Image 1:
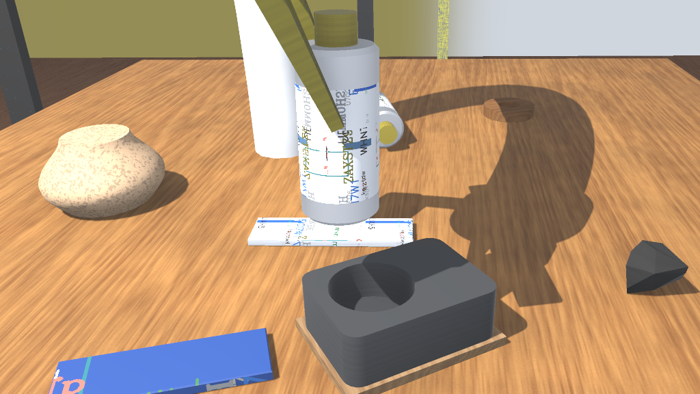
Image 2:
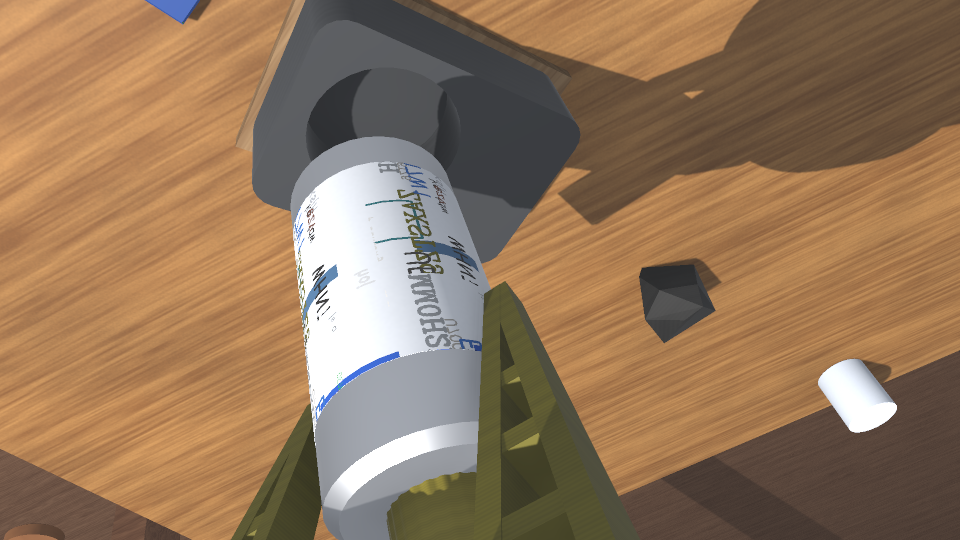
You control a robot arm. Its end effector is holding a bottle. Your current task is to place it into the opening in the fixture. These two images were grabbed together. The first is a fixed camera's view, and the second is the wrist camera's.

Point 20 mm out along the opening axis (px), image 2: (395, 183)
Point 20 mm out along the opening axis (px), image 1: (370, 248)
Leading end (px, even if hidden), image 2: (371, 199)
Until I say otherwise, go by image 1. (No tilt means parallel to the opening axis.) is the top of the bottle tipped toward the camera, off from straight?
no
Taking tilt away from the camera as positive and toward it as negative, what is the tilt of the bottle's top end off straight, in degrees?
+2°
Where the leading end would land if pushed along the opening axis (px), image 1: (344, 286)
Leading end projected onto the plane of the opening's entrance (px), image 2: (355, 105)
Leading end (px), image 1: (340, 210)
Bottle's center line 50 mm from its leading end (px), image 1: (337, 99)
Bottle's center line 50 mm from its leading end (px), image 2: (416, 383)
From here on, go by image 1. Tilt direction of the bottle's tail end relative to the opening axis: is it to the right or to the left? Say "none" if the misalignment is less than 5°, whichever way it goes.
none
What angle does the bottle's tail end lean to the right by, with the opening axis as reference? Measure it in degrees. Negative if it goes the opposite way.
1
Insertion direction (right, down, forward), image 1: [0.04, 0.90, 0.43]
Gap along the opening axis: 39 mm
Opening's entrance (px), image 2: (385, 139)
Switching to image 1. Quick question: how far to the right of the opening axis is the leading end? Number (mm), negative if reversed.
-13
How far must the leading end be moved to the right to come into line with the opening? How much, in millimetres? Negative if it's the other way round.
13
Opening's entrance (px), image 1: (371, 285)
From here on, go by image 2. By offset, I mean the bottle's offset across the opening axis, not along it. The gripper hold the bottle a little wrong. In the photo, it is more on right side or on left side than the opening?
Left side
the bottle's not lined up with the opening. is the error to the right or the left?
to the left
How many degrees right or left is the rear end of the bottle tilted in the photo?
2° right.
